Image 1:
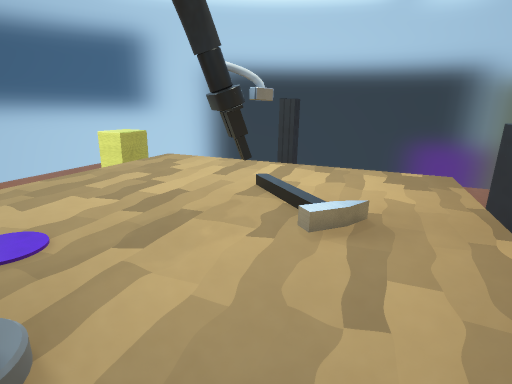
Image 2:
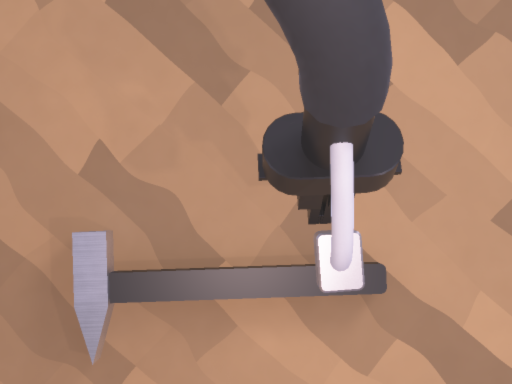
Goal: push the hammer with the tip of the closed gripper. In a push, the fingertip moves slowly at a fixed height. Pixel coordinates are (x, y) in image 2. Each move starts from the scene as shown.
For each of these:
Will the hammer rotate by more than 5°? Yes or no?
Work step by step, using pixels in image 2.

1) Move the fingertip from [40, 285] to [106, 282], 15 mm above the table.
Center of mass: [113, 283]
The line of the push goes through the center of mass.
That leaves almost no lever to turn it.
Answer: No

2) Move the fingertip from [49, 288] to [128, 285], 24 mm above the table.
Center of mass: [113, 283]
Looking along the push, its line passes 2 mm right of the center of mass.
That leaves almost no lever to turn it.
Answer: No

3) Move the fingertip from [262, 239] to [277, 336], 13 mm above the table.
Center of mass: [113, 283]
Looking along the push, its line passes 143 mm left of the center of mass.
Pushing on the left turns it clockwise.
Answer: Yes

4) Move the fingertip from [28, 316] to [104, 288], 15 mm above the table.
Center of mass: [113, 283]
Looking along the push, its line passes 2 mm right of the center of mass.
That leaves almost no lever to turn it.
Answer: No

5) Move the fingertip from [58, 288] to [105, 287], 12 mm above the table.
Center of mass: [113, 283]
Looking along the push, its line passes 4 mm right of the center of mass.
That leaves almost no lever to turn it.
Answer: No
